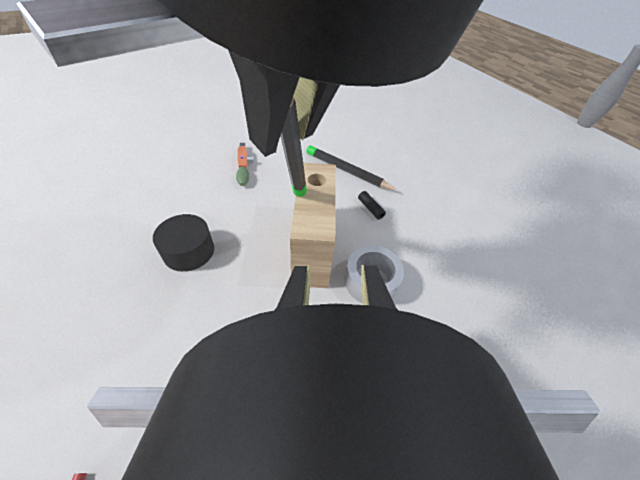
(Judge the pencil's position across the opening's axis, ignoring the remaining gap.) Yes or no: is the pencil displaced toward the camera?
Yes

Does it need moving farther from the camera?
Yes.

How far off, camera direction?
13 mm too close to the camera.

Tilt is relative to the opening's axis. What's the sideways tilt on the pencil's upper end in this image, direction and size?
Left, 4°

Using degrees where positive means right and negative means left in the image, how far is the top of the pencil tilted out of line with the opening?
-4°

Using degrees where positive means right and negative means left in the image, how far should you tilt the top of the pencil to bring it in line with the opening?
4°

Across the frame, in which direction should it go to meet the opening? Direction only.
right

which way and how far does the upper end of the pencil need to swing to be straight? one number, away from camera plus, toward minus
+24°

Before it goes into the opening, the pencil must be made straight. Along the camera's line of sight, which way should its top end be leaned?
Away from the camera

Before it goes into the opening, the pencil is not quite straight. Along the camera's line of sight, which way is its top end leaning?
Toward the camera
